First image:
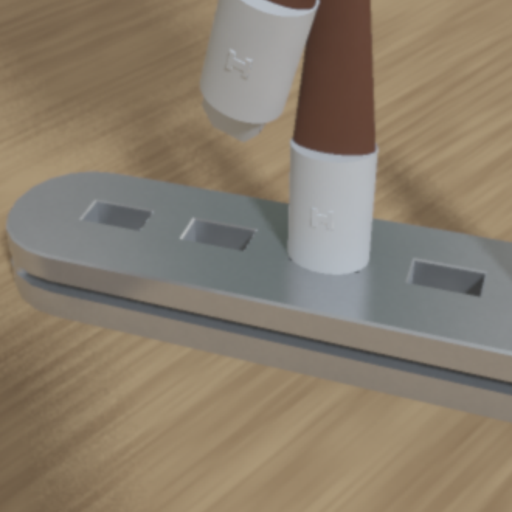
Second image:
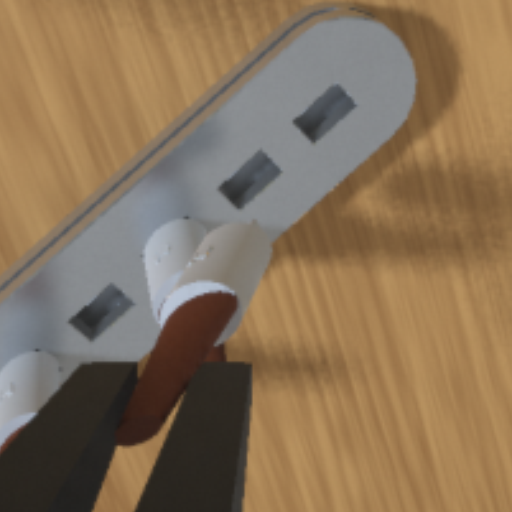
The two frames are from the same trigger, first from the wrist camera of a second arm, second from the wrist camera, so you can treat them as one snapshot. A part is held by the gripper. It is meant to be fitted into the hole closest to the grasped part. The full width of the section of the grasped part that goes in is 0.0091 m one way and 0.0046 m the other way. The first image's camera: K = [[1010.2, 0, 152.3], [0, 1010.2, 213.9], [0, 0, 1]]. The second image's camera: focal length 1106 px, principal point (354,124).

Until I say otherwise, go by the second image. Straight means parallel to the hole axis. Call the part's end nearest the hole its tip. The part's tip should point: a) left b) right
a
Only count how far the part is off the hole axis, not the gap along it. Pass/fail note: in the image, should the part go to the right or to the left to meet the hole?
To the right
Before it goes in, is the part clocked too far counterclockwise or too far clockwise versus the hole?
clockwise
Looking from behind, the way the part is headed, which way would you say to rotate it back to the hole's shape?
Counterclockwise.
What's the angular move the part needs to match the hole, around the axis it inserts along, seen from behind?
8 degrees counterclockwise
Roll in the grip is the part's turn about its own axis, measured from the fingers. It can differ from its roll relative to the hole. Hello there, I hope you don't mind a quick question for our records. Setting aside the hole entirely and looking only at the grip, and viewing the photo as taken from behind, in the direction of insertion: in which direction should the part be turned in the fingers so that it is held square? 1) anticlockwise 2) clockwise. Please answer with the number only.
2
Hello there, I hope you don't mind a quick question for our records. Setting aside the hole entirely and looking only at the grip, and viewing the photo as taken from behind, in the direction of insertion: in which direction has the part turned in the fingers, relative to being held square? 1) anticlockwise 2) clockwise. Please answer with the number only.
1
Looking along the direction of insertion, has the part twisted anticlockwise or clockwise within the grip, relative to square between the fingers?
anticlockwise
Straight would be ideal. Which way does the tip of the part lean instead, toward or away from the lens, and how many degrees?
Away from the lens, 8°
